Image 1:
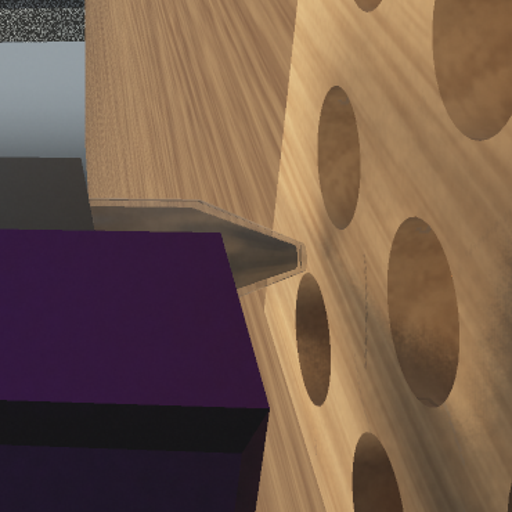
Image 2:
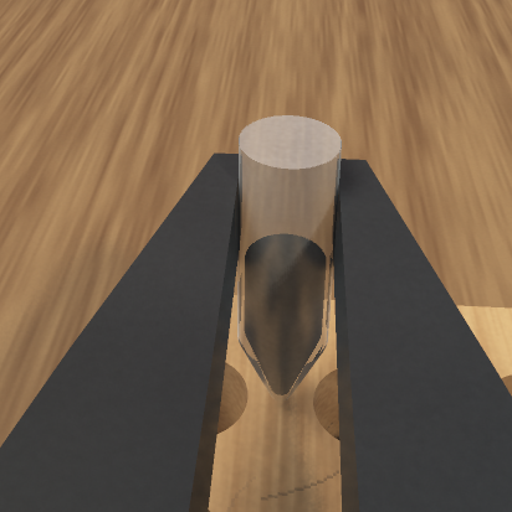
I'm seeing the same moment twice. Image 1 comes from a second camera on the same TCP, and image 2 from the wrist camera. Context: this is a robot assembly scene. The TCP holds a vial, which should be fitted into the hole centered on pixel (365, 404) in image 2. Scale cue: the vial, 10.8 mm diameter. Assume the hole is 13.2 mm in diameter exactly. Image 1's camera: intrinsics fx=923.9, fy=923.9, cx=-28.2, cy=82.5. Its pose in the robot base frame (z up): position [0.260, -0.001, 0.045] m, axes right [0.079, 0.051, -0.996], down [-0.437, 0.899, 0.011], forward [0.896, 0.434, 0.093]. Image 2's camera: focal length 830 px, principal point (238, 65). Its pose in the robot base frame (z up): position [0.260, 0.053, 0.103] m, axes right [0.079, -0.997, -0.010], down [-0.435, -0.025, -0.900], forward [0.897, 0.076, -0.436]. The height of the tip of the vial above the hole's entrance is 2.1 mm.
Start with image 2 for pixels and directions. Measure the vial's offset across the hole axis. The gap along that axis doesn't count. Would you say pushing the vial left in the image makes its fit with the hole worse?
Yes
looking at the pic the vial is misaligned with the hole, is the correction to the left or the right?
to the right
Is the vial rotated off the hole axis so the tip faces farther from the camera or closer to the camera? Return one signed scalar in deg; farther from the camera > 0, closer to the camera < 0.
0
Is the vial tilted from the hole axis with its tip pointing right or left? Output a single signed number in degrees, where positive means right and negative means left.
-1
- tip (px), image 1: (303, 257)
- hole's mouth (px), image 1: (337, 157)
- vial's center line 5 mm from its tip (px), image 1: (250, 256)
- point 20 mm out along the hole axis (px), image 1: (117, 158)
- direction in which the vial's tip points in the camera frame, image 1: [1.00, 0.00, -0.09]
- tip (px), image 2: (280, 392)
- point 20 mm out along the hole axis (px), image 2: (375, 279)
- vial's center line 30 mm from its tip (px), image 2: (288, 191)
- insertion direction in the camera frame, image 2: [0.01, 0.90, 0.44]
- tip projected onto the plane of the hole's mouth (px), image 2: (280, 404)
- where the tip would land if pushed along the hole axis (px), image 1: (326, 257)
